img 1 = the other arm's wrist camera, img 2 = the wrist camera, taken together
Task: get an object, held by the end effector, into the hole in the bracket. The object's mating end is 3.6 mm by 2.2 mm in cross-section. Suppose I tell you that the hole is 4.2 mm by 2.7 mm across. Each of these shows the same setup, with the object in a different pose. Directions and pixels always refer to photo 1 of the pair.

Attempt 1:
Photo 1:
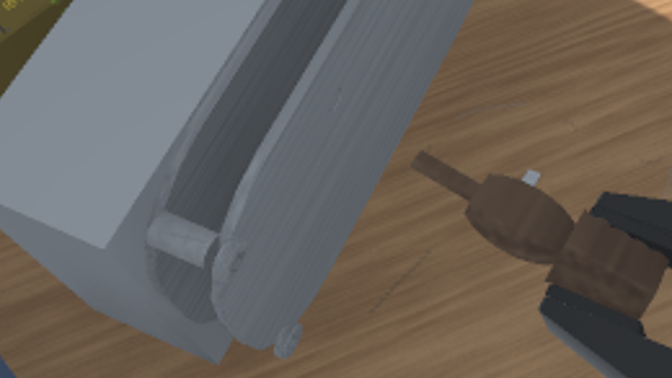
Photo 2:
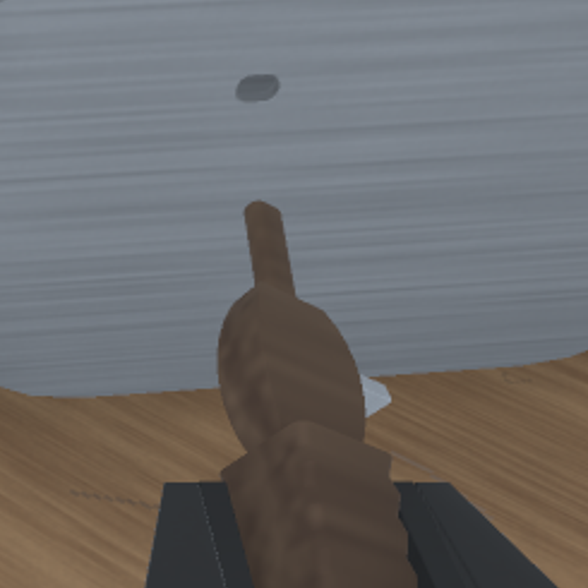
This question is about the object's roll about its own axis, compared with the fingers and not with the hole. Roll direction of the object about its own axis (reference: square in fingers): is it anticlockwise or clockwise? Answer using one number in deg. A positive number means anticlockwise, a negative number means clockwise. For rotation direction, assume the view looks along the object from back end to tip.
-31.8
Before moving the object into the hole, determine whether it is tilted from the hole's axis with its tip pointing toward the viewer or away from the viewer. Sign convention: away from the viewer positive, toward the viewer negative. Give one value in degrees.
-6.8
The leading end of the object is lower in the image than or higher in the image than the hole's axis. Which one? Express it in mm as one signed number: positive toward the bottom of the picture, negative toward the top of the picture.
4
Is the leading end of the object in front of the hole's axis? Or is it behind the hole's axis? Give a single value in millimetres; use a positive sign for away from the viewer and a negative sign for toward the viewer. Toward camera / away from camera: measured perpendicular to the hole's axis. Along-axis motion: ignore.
2
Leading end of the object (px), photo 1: (416, 158)
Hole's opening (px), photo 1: (335, 100)

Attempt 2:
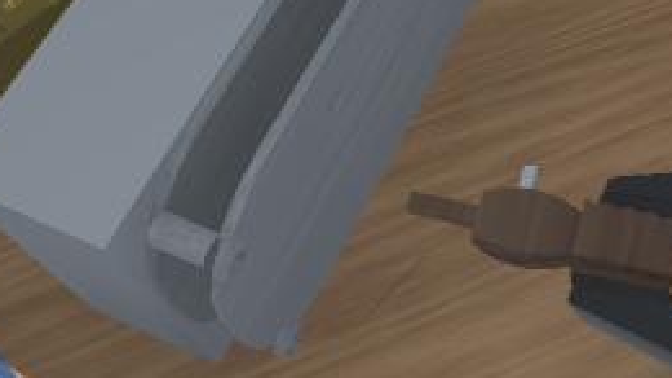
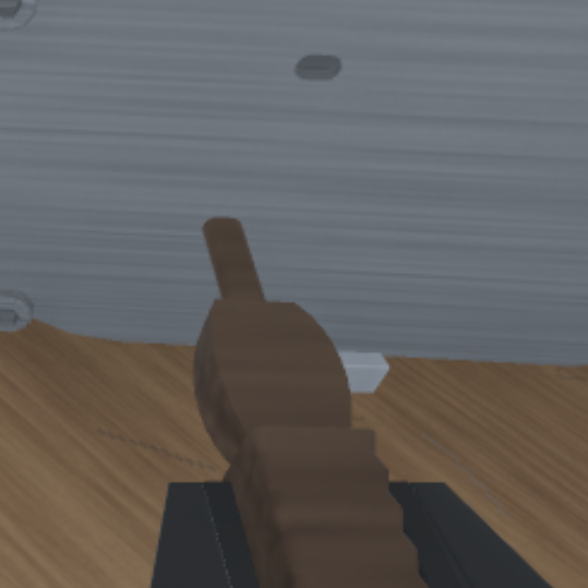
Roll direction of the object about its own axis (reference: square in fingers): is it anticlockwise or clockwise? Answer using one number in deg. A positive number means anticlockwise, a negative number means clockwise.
-9.4
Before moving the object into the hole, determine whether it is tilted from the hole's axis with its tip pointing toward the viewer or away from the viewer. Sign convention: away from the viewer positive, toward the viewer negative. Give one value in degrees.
-2.1
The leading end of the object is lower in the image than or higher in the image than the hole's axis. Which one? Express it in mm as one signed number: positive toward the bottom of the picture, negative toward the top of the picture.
10
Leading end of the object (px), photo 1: (409, 202)
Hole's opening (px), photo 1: (335, 100)
